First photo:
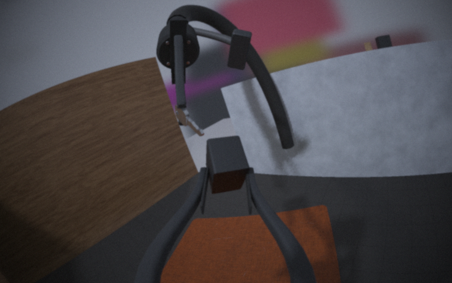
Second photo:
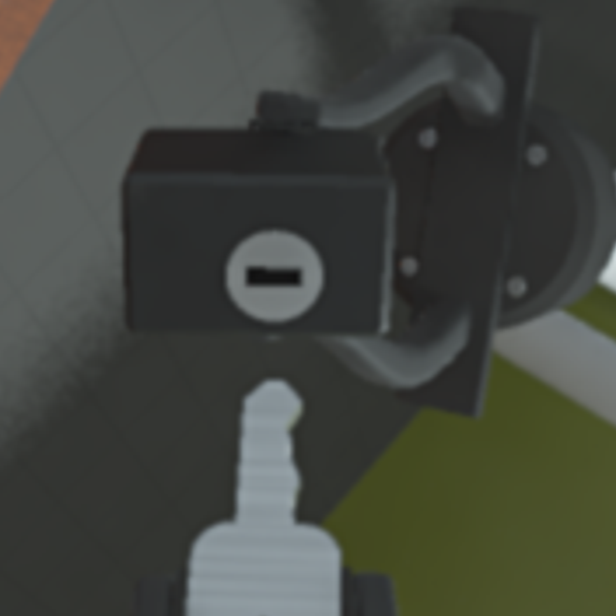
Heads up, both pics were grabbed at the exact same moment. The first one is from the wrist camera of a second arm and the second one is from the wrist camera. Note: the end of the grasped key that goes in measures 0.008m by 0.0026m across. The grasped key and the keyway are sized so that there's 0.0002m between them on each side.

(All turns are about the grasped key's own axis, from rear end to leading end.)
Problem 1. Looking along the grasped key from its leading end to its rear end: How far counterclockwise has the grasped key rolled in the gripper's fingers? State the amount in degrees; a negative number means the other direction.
-0.9
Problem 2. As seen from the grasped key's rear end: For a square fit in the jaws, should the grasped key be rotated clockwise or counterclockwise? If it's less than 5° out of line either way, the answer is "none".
none
